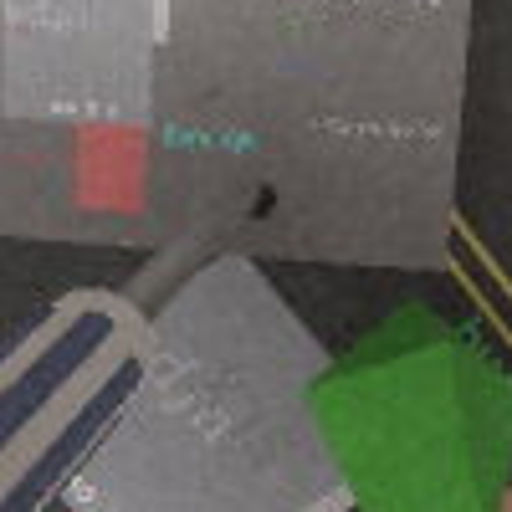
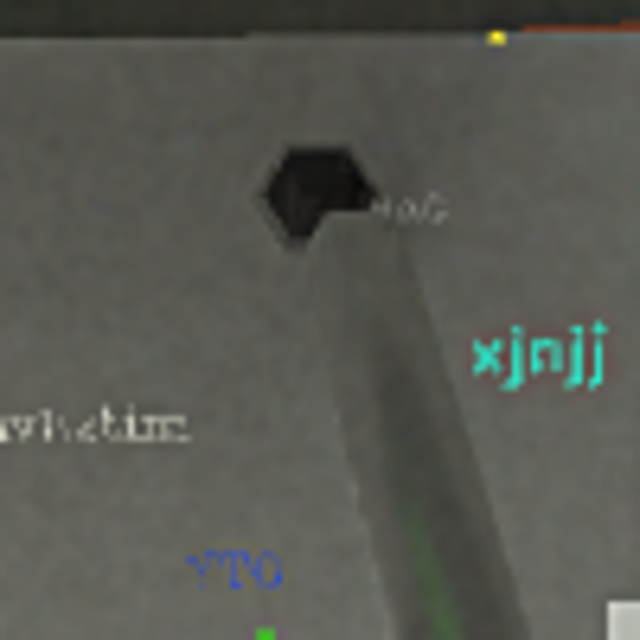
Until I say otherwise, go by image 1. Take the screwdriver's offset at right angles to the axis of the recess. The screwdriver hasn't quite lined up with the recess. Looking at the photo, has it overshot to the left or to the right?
It has overshot to the left.

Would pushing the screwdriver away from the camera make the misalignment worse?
No

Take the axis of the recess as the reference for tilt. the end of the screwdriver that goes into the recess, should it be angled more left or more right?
left

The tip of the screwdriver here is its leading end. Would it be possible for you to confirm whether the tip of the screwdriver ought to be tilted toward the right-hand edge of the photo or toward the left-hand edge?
It ought to be tilted toward the left-hand edge.

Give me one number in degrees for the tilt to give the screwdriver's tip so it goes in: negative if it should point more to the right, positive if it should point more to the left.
+10°
